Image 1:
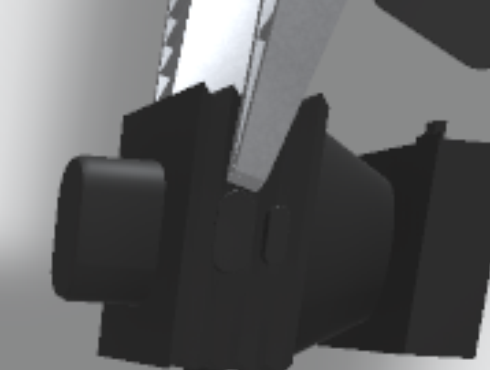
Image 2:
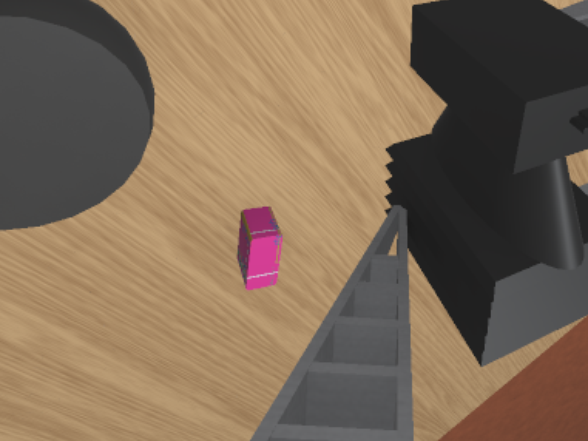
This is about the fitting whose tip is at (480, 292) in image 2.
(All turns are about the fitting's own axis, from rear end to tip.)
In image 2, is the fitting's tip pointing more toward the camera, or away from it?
away
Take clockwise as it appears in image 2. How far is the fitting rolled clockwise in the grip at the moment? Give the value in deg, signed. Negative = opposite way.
-27
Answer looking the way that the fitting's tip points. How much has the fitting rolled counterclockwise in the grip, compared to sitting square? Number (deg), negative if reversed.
27
